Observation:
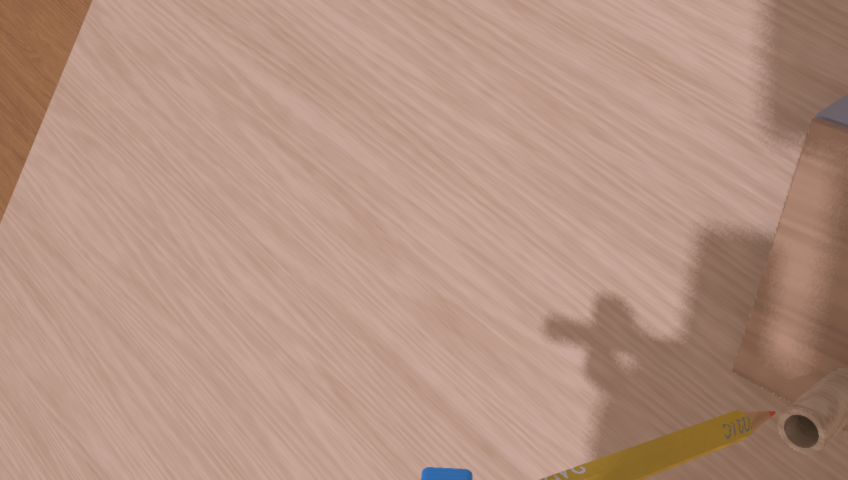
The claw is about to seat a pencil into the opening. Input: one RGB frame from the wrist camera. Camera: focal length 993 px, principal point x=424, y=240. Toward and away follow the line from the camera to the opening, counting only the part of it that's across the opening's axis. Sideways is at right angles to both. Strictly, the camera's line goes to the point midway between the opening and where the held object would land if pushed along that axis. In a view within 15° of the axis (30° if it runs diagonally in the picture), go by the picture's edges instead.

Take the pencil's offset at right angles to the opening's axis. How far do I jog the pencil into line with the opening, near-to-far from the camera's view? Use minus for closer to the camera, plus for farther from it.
-1.5 mm
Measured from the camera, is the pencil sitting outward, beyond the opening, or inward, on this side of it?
Outward
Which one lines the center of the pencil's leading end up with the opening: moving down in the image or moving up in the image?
down
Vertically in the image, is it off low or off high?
High
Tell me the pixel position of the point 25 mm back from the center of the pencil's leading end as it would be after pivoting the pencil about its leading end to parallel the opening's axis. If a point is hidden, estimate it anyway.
x=724, y=454
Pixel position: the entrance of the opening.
x=801, y=431
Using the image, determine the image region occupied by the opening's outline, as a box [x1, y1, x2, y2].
[783, 414, 818, 448]
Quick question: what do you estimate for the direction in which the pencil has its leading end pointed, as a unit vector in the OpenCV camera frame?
[0.73, -0.07, 0.68]
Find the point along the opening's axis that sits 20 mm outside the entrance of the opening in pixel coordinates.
x=763, y=466
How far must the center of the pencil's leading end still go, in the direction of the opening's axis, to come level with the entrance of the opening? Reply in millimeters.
0.2 mm
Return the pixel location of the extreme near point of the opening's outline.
x=812, y=421
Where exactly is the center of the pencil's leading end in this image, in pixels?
x=774, y=412
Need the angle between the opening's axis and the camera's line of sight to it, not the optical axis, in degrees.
35.2
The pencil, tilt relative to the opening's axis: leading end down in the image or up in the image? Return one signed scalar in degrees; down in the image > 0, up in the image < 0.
9.7
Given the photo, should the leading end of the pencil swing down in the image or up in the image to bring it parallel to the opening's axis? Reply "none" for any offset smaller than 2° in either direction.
up
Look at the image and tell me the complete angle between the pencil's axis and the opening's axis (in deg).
11.6
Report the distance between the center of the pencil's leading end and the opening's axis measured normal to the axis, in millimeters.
7.4
